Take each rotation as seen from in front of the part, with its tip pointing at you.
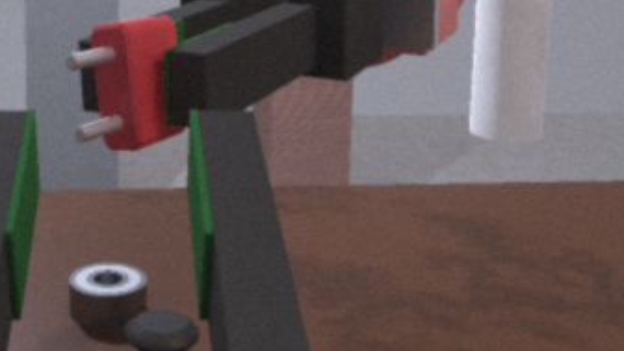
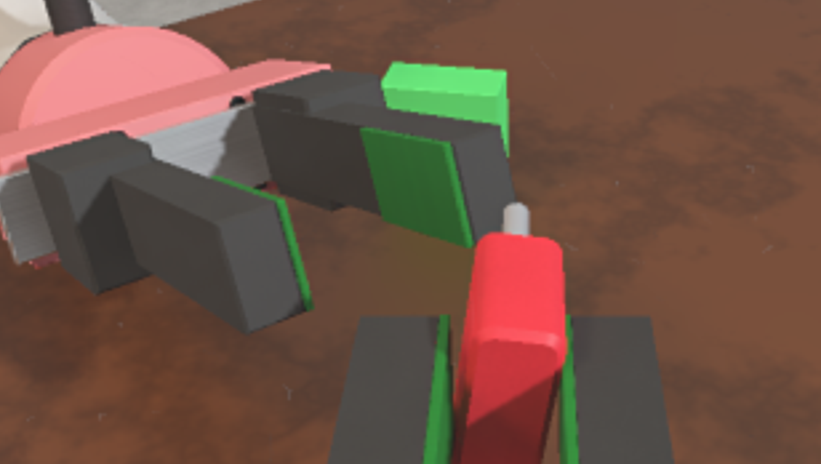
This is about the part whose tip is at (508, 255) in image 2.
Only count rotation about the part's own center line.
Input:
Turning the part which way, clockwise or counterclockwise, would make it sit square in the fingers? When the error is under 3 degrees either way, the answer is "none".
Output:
Clockwise
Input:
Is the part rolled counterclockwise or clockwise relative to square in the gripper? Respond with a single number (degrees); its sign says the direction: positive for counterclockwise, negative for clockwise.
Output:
8
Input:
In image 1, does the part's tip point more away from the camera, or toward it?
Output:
Toward
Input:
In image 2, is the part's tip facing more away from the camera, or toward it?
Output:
Away
